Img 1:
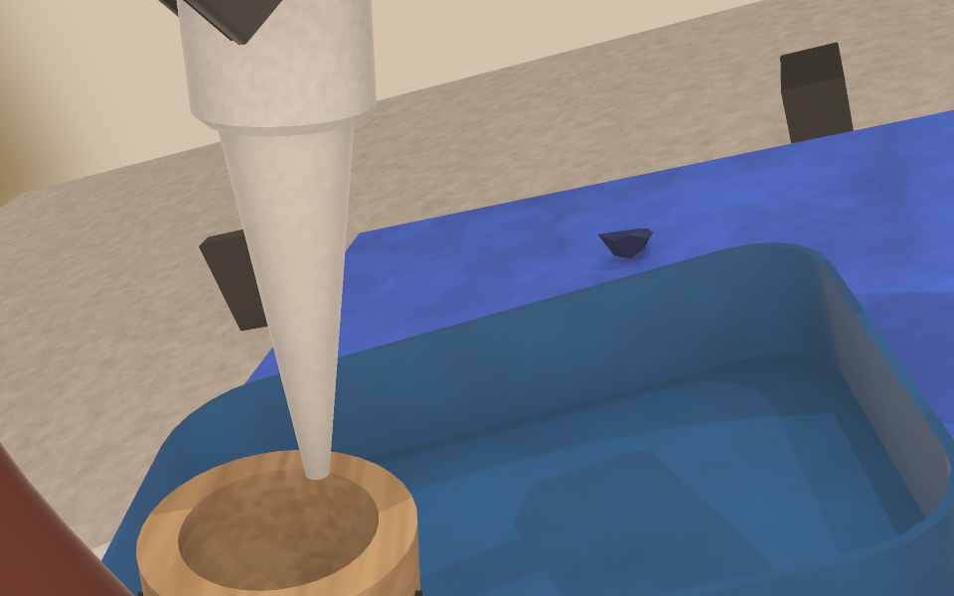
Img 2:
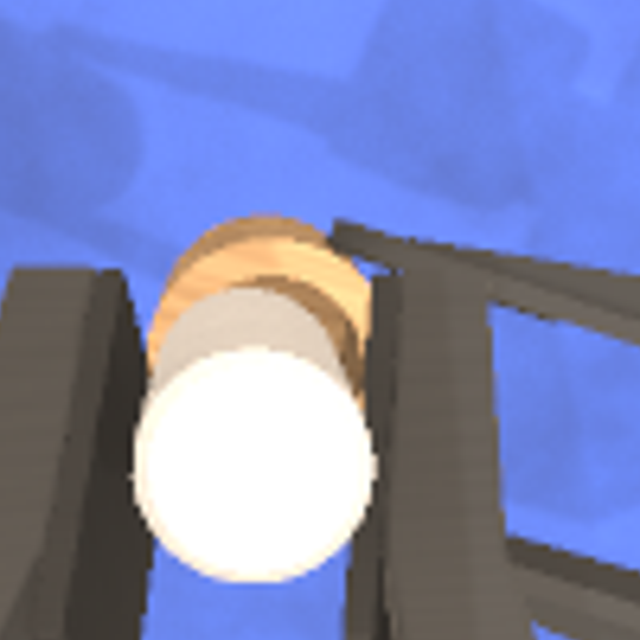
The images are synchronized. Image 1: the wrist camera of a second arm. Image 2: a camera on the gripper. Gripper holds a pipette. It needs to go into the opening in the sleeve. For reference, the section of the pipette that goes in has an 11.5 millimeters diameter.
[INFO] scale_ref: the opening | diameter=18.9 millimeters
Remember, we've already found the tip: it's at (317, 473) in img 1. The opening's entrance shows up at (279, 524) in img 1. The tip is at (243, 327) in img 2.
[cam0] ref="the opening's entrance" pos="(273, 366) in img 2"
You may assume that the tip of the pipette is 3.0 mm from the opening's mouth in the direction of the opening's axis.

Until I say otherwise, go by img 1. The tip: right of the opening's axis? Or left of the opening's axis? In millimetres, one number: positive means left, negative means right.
-4.0
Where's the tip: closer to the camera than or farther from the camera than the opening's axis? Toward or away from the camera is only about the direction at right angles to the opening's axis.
Farther
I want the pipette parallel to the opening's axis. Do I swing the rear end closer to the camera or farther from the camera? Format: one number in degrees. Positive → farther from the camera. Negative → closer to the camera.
0
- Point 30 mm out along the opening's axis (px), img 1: (247, 229)
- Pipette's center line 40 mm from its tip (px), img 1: (281, 62)
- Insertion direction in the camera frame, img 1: [0.01, 0.91, 0.40]
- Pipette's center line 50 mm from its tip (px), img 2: (249, 404)
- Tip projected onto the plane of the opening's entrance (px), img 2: (243, 324)
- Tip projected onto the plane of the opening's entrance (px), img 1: (319, 498)
